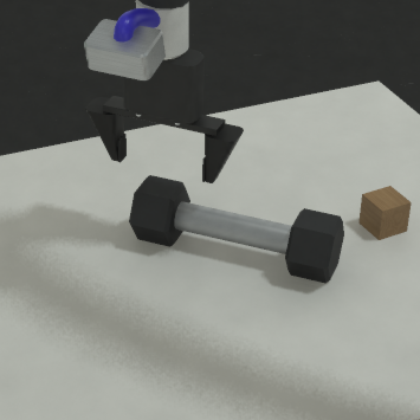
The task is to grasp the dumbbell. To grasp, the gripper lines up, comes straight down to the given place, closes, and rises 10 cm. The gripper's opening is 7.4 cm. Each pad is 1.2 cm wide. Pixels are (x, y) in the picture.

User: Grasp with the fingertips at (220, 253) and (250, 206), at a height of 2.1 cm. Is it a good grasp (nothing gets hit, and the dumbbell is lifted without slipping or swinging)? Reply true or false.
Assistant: true
